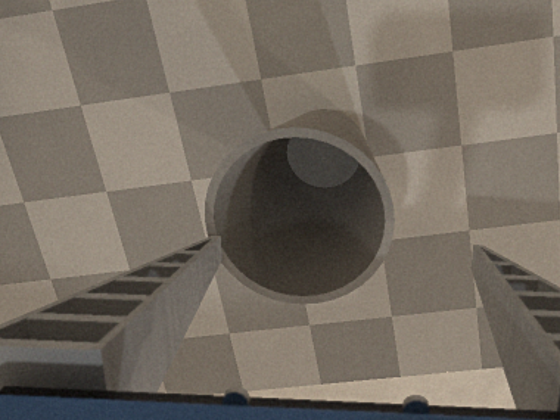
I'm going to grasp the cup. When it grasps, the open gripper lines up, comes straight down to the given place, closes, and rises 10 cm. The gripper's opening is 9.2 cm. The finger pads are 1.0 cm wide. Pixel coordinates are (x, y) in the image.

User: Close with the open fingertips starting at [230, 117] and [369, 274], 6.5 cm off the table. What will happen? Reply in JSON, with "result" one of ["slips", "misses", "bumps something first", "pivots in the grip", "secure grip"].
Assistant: {"result": "secure grip"}
